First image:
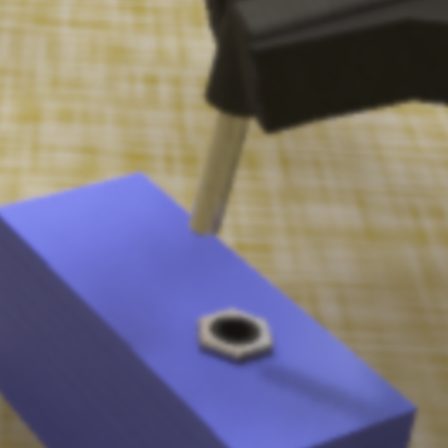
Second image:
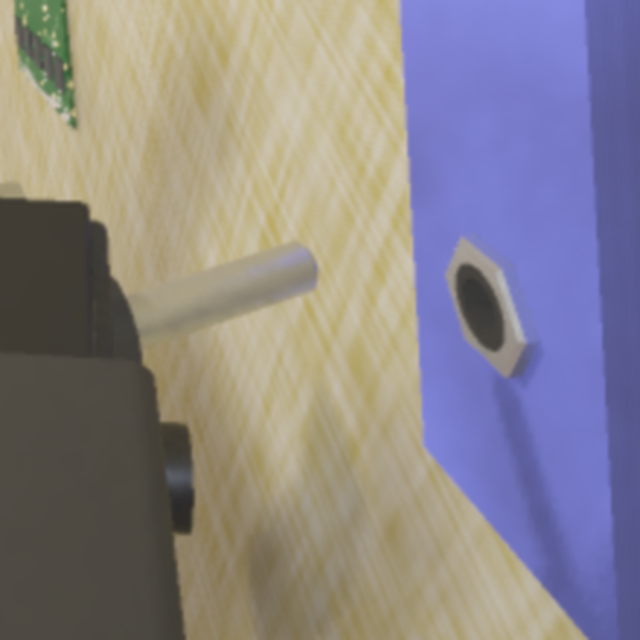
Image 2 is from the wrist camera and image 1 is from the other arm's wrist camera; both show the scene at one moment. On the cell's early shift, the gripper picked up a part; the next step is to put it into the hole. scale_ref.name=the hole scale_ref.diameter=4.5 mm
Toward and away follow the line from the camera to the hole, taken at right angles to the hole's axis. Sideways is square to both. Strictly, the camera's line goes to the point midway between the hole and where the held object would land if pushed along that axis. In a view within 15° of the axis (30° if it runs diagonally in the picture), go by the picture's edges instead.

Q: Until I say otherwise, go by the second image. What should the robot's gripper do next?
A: Swing the part's tail end 6 degrees up in the image and 5 degrees farther from the camera, pivoting on its tip. Move the part 5.5 mm down in the image and 0.9 mm closer to the camera. Then slide it straight in.

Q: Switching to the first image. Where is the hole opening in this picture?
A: (235, 330)

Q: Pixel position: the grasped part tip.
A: (203, 231)

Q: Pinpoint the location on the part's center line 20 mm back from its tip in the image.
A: (241, 87)

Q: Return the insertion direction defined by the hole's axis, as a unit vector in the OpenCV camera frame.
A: [-0.06, 0.83, 0.55]

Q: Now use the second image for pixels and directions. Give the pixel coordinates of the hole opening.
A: (479, 306)

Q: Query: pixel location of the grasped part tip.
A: (308, 263)

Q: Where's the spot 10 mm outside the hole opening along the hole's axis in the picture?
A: (373, 329)

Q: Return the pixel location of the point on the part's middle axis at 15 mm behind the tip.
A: (152, 316)

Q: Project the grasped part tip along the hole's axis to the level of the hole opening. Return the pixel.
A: (449, 235)

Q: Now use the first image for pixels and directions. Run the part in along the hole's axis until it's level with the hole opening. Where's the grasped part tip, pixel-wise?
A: (192, 321)

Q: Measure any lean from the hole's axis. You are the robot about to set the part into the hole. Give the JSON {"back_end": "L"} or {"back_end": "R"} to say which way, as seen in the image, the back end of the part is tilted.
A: {"back_end": "R"}
